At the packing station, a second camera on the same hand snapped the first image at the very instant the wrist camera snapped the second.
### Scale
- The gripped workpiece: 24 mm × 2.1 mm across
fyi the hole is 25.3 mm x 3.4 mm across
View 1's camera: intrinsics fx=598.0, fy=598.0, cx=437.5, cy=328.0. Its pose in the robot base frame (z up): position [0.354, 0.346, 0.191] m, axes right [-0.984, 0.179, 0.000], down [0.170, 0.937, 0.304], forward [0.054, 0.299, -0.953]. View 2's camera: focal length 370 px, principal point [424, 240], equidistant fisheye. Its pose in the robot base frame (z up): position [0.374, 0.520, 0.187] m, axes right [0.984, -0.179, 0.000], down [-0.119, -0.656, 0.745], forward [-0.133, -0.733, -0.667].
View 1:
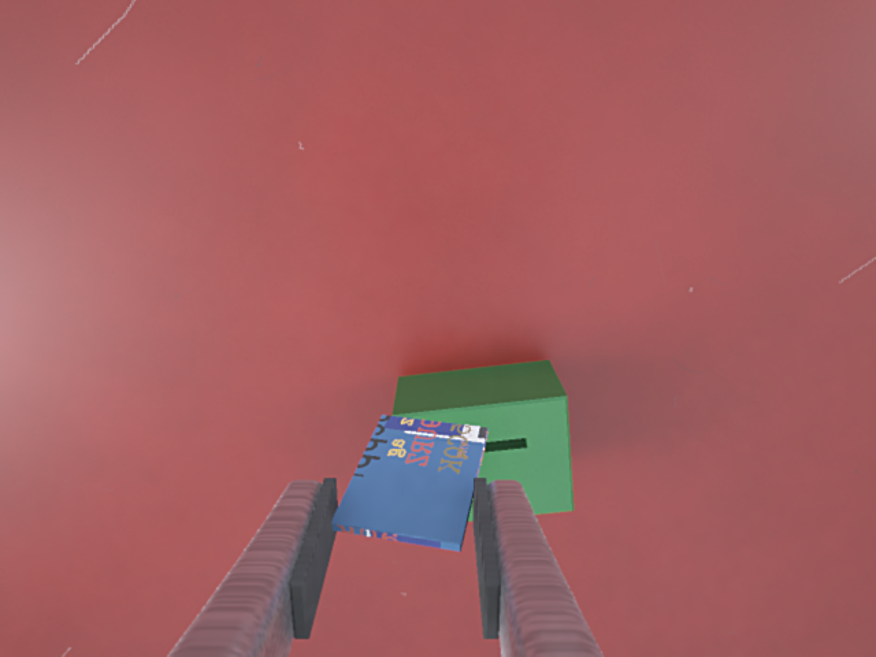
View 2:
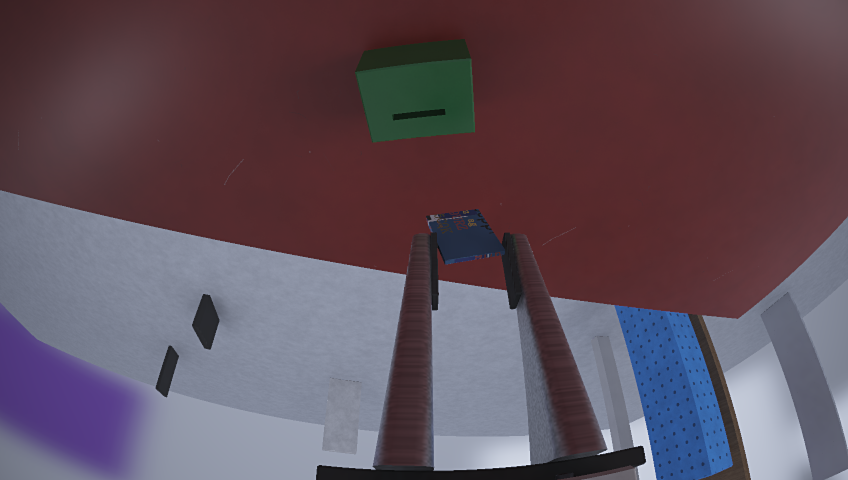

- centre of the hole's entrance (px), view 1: [485, 447]
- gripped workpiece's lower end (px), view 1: [434, 424]
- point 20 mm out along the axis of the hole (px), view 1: [490, 484]
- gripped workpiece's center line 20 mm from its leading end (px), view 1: [411, 488]
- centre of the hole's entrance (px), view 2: [418, 114]
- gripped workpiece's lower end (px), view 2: [452, 214]
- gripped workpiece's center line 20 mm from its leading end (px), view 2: [466, 239]
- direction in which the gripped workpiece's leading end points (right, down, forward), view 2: [-0.22, -0.57, 0.80]
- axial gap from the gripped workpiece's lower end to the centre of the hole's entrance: 39.7 mm
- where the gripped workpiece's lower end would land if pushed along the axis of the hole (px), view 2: [448, 161]
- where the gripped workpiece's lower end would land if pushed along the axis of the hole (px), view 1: [435, 360]
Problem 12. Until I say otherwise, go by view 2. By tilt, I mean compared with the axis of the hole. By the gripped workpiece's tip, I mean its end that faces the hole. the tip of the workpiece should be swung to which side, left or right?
right
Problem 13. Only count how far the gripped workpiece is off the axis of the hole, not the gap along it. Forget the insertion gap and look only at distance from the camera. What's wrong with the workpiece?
Too far from the camera.
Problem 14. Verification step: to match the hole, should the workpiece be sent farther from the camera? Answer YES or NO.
NO
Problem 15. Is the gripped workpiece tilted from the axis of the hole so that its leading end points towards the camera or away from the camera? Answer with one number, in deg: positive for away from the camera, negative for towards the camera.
12
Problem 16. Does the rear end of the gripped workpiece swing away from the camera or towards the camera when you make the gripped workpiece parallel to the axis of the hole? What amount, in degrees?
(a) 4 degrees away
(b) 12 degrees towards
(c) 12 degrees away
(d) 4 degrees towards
c
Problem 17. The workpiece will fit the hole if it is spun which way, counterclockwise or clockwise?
counterclockwise
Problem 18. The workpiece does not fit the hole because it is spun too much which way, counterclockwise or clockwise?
clockwise
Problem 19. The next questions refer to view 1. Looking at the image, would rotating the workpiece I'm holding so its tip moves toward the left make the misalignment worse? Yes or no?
No
